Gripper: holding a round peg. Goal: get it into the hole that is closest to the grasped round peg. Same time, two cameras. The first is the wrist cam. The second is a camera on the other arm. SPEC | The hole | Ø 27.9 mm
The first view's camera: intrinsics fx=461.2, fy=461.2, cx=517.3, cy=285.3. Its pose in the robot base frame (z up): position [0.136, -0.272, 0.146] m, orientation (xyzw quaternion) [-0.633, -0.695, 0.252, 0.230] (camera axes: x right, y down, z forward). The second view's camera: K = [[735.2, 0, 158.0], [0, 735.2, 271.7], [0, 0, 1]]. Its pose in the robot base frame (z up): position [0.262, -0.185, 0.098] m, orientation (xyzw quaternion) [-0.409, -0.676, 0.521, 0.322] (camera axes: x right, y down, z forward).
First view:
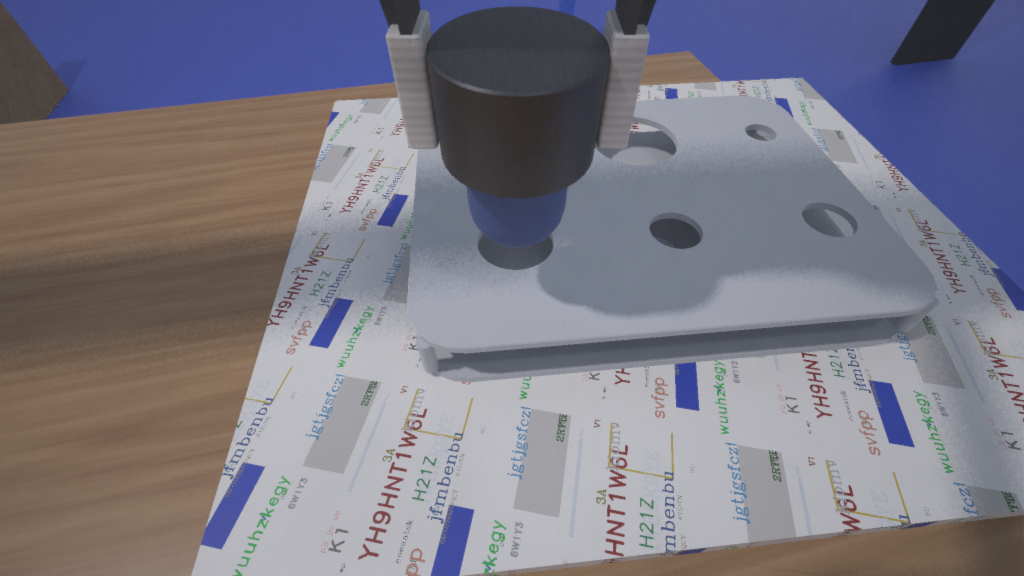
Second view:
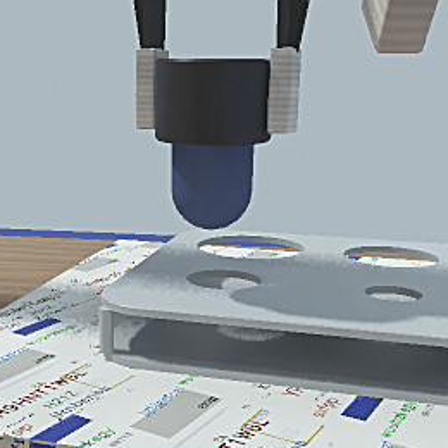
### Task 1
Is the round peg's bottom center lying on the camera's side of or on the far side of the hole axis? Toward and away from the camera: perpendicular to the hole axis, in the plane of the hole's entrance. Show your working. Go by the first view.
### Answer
The first view: bottom at [516, 232], hole at [515, 241]
The second view: bottom at [210, 227], hole at [224, 279]
Let g be the gap along the axis, d the offset away from the first view's camera, and s the offset to the right in the first view
s ≈ 0.4 mm
In the first view it looks 2.5 mm out along the axis: 0.71 g + 0.7 d = 2.5
In the second view it looks 17.2 mm out along the axis: 0.97 g + 0.25 d - 0.07 s = 17.2
Solving: g = 22.8 mm, d = -19.6 mm
Answer: Camera's side

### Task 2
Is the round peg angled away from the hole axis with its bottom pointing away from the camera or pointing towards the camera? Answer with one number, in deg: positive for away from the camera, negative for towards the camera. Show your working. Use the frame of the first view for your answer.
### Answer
Bottom at [516, 232]
50 mm back along its center line: [518, 67]
If it were straight, that would be at [516, 62]
The difference has a component of 4.4 px towards the camera
At about 2.16 px/mm, that's 4.4 / 2.16 = 2.0 mm
Its top leans asin(2.0 / 50) = 2° that way, so its bottom points away from the camera
Answer: 2
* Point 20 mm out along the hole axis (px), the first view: [515, 197]
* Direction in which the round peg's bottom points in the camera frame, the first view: [-0.01, 0.61, 0.79]
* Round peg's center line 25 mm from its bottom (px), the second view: [212, 153]
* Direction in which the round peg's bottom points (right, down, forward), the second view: [0.00, 0.96, 0.29]
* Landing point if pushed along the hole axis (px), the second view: [209, 292]
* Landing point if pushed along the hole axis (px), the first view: [516, 282]

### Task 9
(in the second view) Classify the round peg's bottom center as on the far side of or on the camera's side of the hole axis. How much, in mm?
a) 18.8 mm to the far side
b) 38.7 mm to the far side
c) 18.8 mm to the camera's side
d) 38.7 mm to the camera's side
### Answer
c

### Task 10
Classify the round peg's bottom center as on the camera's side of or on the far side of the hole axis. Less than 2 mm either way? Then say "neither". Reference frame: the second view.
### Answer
Camera's side
